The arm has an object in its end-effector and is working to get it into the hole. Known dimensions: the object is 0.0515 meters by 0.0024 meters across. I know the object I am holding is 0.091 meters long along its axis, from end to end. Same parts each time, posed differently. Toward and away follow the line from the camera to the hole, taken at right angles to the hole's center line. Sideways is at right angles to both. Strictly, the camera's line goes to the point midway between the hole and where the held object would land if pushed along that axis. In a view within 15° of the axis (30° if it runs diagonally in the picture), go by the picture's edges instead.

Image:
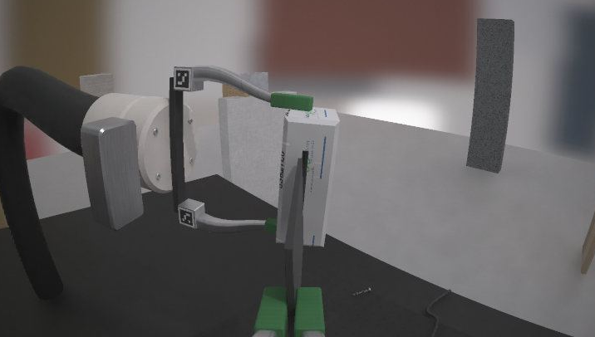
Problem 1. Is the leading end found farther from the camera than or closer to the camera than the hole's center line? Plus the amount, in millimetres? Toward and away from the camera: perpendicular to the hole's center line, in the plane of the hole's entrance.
3.0 mm farther
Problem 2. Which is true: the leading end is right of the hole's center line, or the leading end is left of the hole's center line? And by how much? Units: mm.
0.1 mm left
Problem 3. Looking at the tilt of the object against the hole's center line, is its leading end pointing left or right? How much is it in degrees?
0°
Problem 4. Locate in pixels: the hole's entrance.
(301, 194)
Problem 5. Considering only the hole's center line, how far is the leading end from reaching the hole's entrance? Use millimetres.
3.1 mm

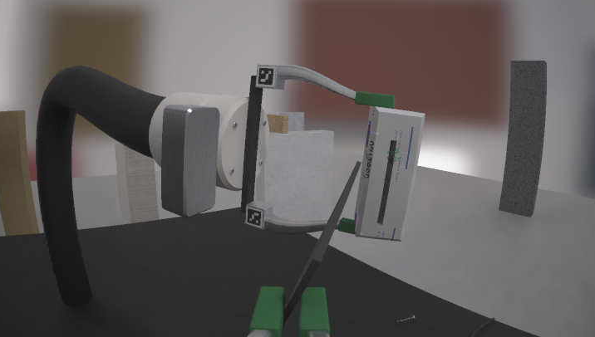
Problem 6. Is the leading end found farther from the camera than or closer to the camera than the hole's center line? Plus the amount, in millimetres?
1.0 mm farther
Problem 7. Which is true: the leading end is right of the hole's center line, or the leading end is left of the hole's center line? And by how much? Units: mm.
28.2 mm left
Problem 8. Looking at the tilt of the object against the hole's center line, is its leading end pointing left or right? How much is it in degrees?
10° right
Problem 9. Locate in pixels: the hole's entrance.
(387, 184)
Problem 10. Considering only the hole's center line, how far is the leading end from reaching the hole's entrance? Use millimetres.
11.5 mm

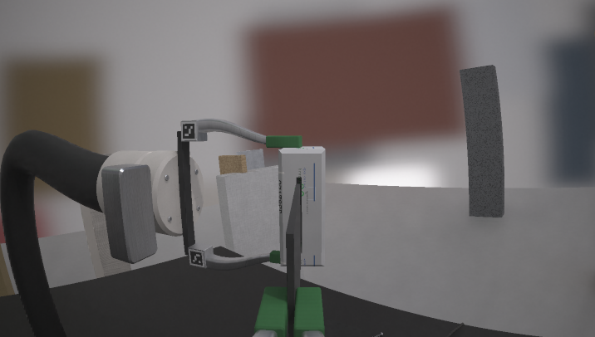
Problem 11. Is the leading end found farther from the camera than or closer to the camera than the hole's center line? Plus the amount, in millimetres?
0.0 mm
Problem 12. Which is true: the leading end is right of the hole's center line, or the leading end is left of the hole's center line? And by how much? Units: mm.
0.0 mm
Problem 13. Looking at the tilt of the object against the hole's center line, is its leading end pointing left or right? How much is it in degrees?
0°
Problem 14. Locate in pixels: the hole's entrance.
(299, 216)
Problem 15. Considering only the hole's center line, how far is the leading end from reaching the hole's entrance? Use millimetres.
Can't tell exactly at this size: about 4 to 26 mm. A closer look would settle it.

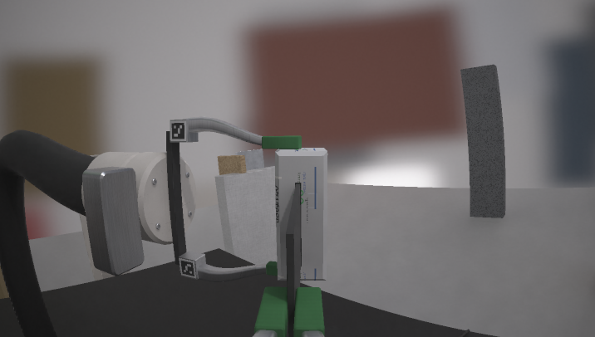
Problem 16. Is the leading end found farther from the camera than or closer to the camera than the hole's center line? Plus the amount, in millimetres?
0.1 mm farther
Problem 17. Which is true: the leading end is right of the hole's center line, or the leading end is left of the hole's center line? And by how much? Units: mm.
0.0 mm
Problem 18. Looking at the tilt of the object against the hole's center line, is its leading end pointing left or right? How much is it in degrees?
0°
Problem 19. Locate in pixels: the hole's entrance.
(298, 226)
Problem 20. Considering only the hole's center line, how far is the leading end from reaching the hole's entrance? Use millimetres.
0.1 mm

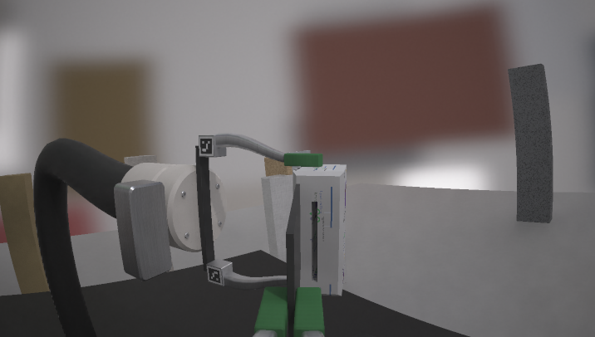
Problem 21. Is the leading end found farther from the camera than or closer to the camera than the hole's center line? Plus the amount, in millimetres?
6.8 mm closer
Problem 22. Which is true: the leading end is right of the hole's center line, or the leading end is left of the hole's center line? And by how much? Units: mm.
13.2 mm left
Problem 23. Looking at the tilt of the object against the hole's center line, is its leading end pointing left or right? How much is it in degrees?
8° left
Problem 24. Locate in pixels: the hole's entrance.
(314, 243)
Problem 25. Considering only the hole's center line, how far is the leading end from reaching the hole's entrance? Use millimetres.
3.9 mm

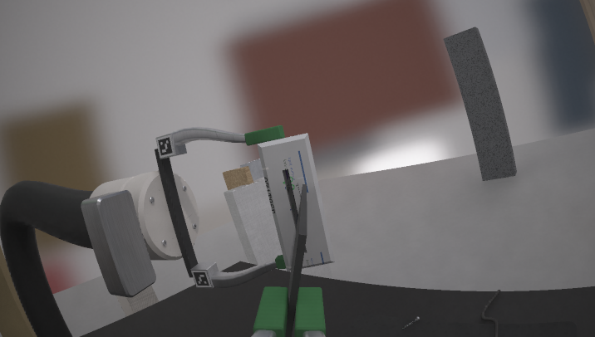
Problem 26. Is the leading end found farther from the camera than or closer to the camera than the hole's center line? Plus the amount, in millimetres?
7.7 mm farther
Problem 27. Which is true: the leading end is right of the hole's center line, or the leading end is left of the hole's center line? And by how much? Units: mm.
3.1 mm right
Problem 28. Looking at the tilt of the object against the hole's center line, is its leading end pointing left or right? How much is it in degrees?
0°
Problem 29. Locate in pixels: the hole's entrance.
(294, 213)
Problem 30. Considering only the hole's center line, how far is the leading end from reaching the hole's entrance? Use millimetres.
Can't tell exactly from nearly end-on: about 0 to 5 mm. A look from the side would help.

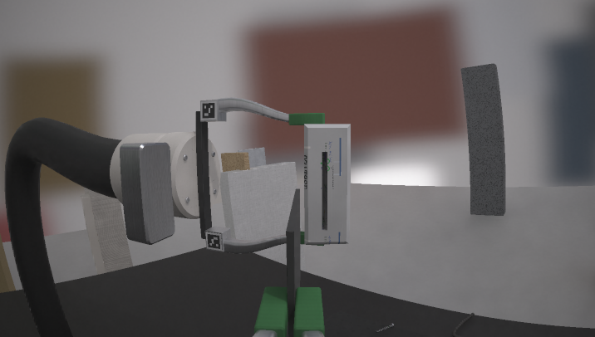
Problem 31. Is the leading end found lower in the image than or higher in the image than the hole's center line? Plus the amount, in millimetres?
19.4 mm lower
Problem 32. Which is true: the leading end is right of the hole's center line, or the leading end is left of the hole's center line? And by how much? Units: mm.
16.8 mm left
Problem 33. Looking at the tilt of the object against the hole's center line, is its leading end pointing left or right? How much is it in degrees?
0°
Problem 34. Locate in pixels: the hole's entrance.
(324, 192)
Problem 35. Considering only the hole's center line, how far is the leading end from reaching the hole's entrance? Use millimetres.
Can't tell exactly from nearly end-on: about 5 to 27 mm. A look from the side would help.

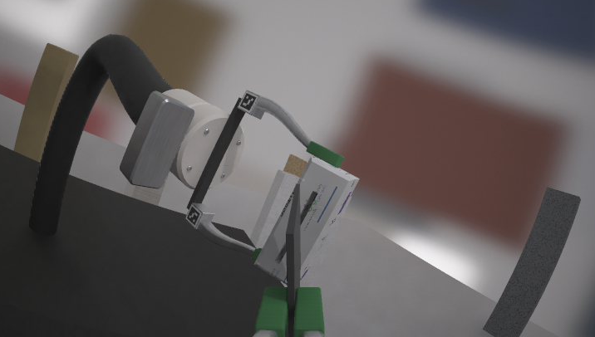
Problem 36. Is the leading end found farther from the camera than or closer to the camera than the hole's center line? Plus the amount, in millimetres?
5.0 mm closer
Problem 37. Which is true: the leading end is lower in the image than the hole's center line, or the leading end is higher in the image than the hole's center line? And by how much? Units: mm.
0.3 mm higher
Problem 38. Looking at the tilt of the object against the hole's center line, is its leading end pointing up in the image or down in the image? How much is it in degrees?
14° up
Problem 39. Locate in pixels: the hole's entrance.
(295, 228)
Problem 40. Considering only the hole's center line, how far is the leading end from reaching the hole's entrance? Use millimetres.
8.7 mm
